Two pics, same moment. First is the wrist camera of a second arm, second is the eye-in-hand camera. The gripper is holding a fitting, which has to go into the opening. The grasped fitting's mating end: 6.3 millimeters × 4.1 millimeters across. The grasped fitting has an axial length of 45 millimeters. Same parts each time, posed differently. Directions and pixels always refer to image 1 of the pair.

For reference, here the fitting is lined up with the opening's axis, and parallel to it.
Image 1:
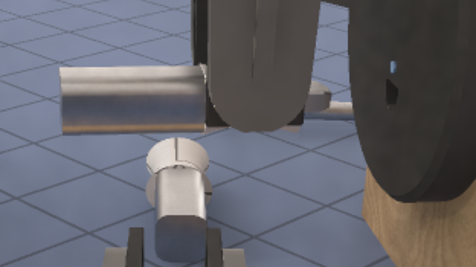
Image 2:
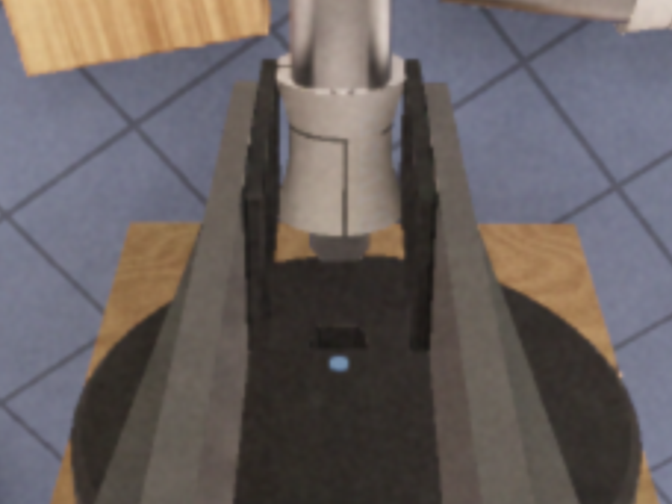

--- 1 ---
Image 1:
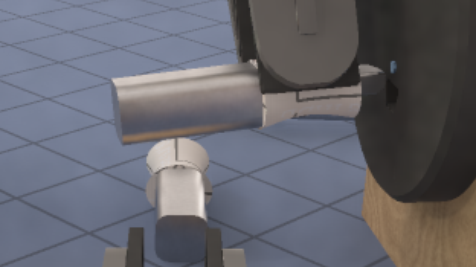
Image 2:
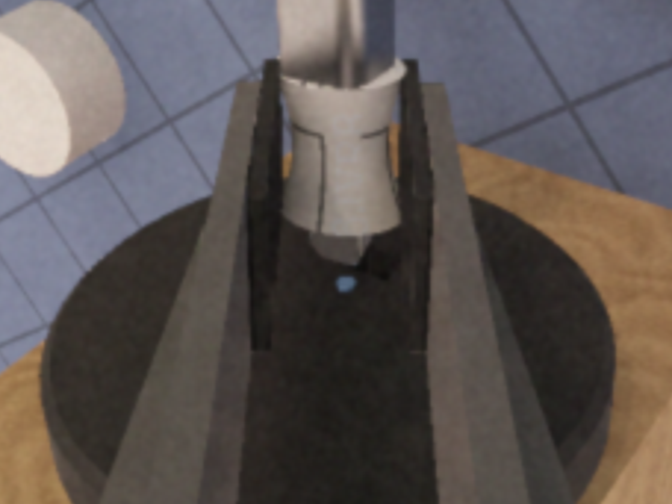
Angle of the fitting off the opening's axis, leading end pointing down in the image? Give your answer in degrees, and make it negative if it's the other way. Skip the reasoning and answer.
-6
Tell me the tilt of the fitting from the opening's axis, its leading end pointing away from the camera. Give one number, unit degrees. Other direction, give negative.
1
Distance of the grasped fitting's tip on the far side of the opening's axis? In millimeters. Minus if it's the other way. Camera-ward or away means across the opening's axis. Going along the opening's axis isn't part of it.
-2.3
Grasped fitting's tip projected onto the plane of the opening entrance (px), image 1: (395, 78)
